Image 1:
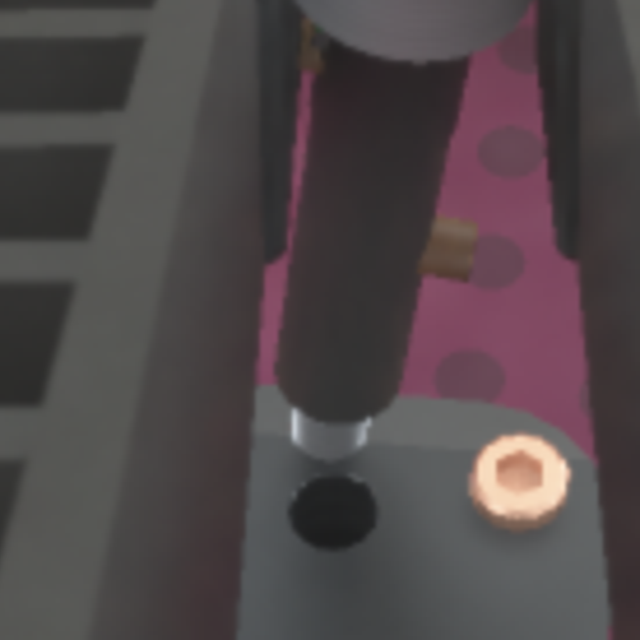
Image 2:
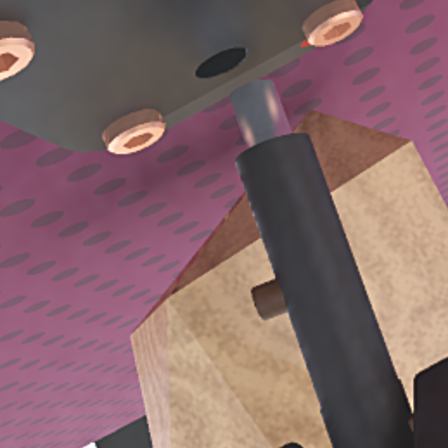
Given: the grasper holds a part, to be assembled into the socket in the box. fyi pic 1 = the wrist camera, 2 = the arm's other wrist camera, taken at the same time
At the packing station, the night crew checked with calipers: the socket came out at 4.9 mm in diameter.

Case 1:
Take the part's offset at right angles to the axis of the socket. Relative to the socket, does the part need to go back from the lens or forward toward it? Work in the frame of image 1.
Forward toward the lens, 4.1 mm.
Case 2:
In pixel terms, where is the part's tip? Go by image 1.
(328, 429)
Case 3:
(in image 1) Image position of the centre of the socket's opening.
(333, 511)
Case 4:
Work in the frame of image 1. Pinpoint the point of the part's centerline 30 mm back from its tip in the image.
(386, 92)
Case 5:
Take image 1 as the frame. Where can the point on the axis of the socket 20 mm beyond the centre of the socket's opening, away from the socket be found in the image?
(322, 299)
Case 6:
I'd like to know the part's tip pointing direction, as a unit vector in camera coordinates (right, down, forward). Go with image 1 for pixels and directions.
[-0.13, 0.69, 0.71]
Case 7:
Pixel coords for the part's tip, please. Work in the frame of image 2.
(251, 89)
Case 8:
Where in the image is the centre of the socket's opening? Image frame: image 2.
(221, 63)
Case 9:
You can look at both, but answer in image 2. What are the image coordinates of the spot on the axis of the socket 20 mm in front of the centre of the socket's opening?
(324, 264)
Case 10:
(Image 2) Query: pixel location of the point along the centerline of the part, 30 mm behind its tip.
(364, 406)
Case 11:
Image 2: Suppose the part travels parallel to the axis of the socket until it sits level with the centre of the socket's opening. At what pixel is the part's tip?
(241, 71)
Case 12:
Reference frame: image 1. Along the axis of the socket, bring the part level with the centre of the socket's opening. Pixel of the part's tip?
(329, 448)
